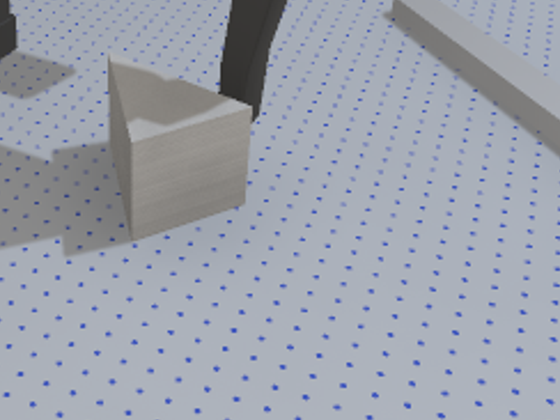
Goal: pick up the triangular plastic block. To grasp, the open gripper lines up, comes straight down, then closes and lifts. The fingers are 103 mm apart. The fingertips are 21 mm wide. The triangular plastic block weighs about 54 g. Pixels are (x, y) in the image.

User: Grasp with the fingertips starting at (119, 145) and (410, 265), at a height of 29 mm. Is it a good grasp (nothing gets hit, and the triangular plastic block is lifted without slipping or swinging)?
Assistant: No
